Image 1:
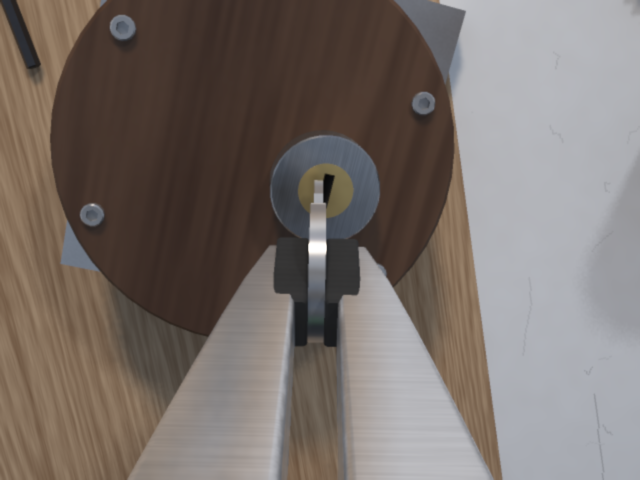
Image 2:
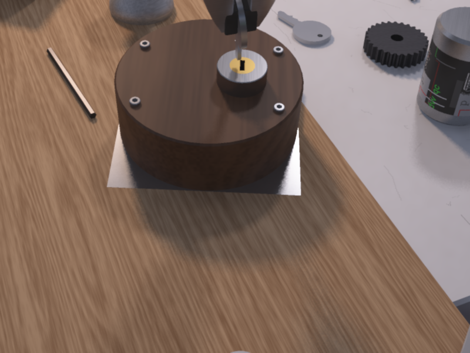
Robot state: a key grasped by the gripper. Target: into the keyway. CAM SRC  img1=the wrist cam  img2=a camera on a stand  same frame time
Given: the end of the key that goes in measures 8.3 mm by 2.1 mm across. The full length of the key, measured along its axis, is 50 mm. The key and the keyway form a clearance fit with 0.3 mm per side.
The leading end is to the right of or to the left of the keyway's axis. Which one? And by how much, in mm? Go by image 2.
2.8 mm left
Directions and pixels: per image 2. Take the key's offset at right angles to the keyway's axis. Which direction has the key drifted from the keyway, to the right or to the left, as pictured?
It has drifted to the left.
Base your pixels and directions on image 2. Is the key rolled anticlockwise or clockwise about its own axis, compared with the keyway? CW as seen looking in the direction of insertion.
anticlockwise
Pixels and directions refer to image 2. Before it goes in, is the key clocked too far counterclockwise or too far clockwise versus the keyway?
counterclockwise
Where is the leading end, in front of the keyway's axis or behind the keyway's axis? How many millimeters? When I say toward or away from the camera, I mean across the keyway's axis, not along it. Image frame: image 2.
2.0 mm behind
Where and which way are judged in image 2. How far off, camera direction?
2.0 mm too far from the camera.
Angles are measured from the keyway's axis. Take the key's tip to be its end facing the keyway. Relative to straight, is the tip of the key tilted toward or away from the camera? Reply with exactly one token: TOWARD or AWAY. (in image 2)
AWAY
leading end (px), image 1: [318, 184]
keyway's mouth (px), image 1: [325, 191]
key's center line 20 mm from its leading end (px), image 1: [317, 229]
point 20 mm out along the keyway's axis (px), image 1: [333, 208]
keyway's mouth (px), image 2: [242, 65]
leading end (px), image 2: [237, 56]
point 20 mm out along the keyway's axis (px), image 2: [243, 36]
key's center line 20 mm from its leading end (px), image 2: [238, 37]
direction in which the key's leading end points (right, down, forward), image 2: [-0.01, 0.36, 0.93]
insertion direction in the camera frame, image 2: [-0.03, 0.65, 0.76]
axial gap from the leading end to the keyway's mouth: 4.7 mm
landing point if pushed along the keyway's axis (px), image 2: [237, 62]
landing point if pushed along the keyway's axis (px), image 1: [317, 181]
